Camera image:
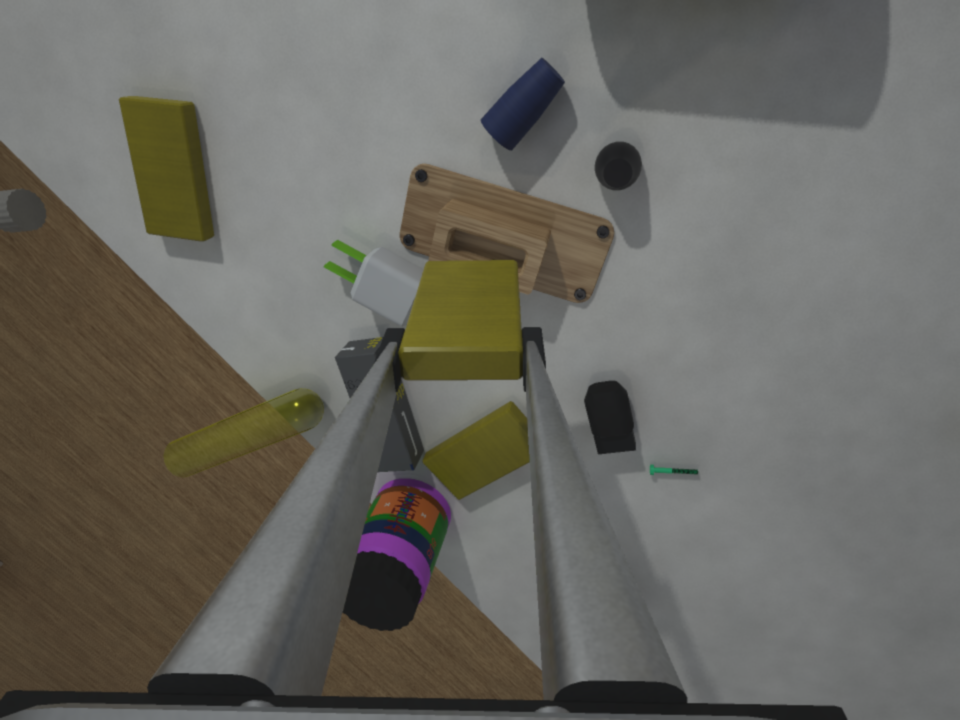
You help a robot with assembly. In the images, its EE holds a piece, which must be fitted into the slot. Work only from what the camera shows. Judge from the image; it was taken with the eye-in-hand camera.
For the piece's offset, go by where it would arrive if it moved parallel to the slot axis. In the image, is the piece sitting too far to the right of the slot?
Yes

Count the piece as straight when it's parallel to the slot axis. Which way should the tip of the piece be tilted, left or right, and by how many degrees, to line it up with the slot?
Right, 10 degrees

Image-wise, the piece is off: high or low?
High

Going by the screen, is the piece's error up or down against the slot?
The error is up on the screen.

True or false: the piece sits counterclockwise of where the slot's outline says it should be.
True.

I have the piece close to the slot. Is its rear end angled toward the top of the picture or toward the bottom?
Bottom

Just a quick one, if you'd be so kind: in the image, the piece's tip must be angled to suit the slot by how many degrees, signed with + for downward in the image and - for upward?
+2°

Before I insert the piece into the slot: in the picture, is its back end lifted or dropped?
Dropped
